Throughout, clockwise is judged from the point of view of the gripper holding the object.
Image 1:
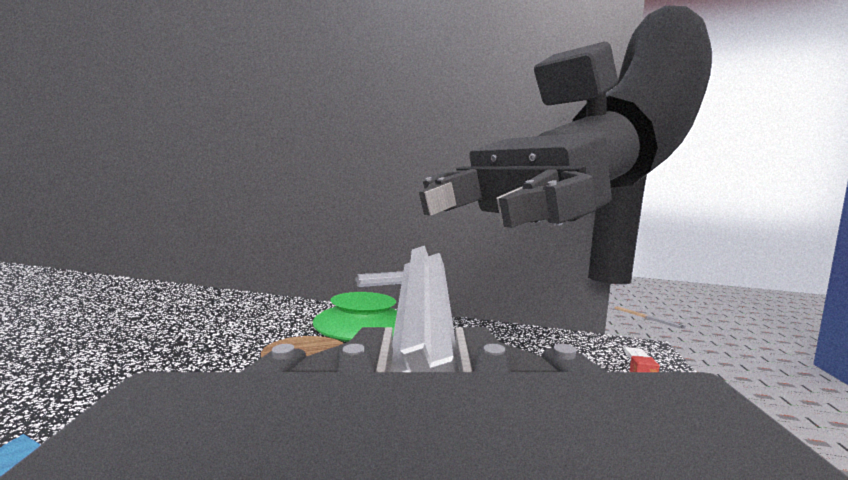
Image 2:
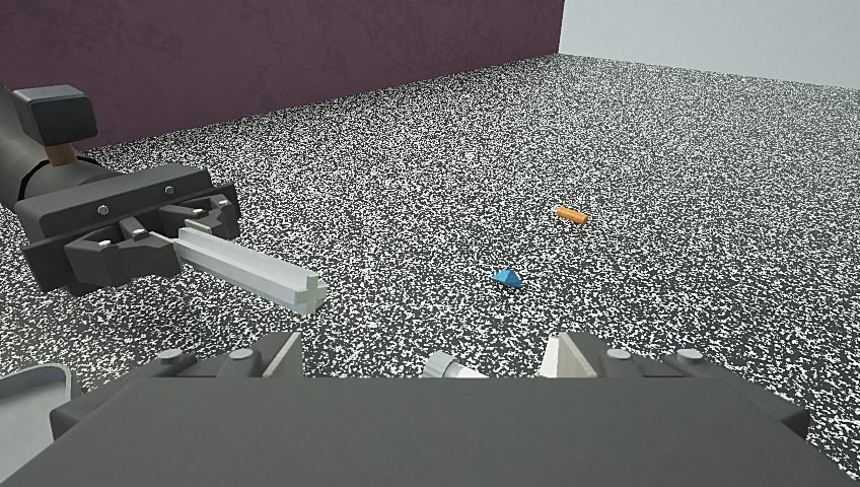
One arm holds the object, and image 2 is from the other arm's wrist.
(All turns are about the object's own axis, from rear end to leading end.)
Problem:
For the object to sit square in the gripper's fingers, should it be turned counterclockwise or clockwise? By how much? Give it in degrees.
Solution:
19 degrees clockwise
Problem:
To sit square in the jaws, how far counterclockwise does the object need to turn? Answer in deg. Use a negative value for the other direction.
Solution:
-19
